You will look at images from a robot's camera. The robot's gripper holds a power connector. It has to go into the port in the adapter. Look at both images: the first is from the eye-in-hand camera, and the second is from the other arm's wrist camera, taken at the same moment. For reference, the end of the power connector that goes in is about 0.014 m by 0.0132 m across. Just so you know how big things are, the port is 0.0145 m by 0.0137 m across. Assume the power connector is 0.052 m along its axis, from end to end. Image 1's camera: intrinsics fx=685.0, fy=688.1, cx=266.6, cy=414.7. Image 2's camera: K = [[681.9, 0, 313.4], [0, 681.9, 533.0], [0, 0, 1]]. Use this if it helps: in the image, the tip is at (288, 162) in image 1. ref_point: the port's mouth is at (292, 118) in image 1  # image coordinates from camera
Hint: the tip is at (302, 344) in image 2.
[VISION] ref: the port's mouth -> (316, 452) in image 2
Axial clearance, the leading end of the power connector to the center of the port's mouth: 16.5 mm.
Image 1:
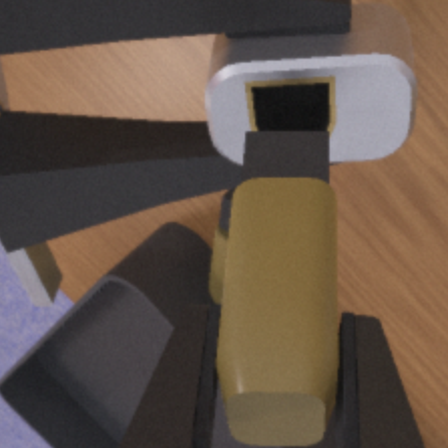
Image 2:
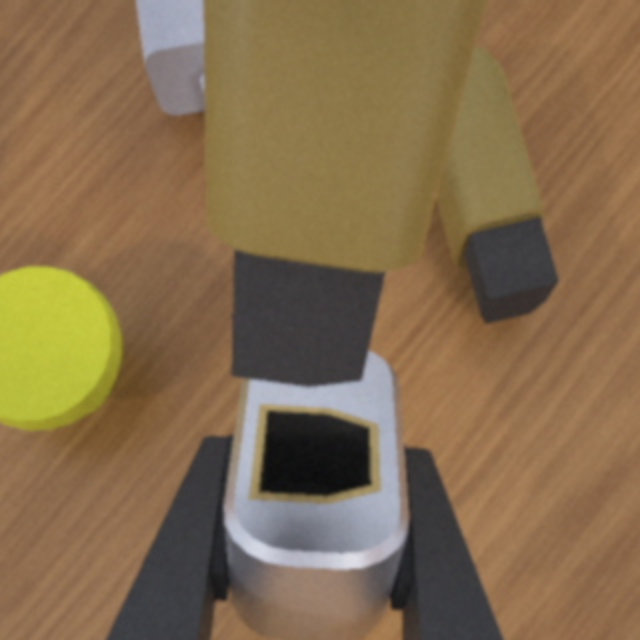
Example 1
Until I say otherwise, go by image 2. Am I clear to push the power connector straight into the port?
Not yet. Tilt the power connector's back end 3° to the left, pivoting on its tip. Roll it 3° anticlockwise, as seen from its back end. Move the power connector 2.5 mm to the right. Then slide it straight in.
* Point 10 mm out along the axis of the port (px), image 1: (290, 151)
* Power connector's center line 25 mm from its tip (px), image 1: (283, 270)
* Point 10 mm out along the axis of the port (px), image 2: (321, 391)
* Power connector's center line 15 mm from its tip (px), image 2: (319, 206)
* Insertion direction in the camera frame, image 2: [-0.05, 0.61, 0.79]
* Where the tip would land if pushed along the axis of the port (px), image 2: (297, 452)
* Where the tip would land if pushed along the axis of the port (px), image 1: (290, 106)
